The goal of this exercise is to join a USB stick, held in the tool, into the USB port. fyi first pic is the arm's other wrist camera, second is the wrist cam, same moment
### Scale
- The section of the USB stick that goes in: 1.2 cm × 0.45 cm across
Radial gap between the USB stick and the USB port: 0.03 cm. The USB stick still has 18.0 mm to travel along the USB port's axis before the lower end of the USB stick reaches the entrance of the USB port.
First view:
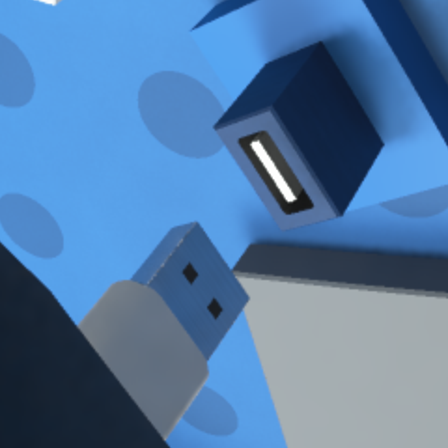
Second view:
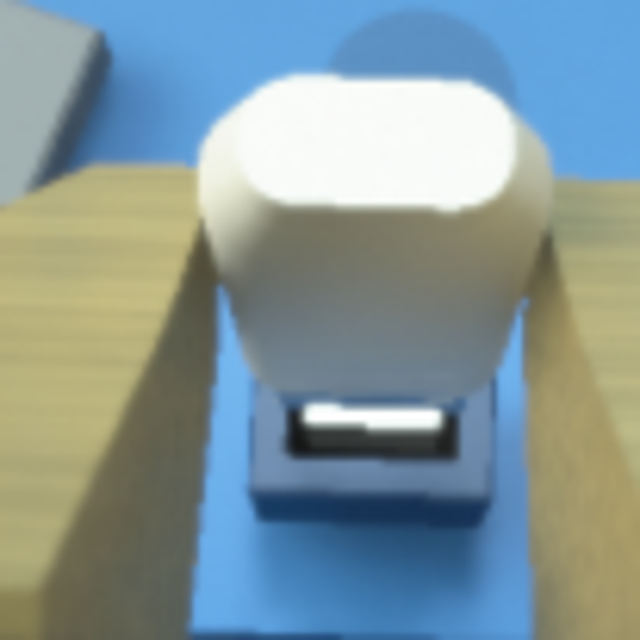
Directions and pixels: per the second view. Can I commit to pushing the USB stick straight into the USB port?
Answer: Yes. It's lined up and straight, so guide it straight in.

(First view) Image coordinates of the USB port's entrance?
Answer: x=276, y=173

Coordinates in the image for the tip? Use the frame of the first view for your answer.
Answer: x=211, y=262

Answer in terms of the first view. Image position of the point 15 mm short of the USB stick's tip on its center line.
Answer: x=147, y=349

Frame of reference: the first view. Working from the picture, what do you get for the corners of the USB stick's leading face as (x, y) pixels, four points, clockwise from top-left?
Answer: x=171, y=226, x=198, y=219, x=251, y=297, x=224, y=303

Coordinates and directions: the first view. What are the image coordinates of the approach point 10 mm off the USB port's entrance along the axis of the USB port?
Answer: x=242, y=220

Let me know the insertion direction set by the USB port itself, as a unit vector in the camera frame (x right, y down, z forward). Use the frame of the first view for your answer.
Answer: [0.55, -0.52, 0.65]

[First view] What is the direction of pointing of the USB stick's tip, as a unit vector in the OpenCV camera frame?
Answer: [0.55, -0.52, 0.65]

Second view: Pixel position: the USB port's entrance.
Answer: x=372, y=425

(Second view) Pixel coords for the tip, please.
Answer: x=372, y=375

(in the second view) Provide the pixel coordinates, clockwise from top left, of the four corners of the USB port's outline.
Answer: x=286, y=387, x=461, y=392, x=459, y=463, x=283, y=458

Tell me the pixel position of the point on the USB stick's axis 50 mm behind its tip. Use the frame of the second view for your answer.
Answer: x=376, y=153

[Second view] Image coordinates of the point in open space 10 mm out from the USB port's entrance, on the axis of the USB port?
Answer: x=373, y=401

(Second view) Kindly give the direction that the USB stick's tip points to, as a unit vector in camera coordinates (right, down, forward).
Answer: [0.04, 0.23, 0.97]

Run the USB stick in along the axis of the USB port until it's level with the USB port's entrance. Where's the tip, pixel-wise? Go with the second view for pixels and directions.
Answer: x=370, y=422

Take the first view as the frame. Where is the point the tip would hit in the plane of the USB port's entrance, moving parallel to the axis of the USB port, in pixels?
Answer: x=275, y=174
